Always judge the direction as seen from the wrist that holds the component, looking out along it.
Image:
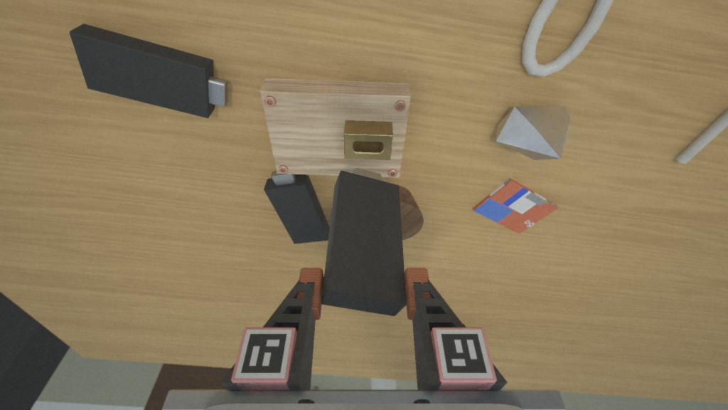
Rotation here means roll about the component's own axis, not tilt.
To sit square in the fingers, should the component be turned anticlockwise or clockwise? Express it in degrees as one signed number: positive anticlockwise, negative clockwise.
18.5

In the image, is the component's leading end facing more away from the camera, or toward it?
away

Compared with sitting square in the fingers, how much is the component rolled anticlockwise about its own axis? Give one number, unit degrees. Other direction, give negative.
-18.5
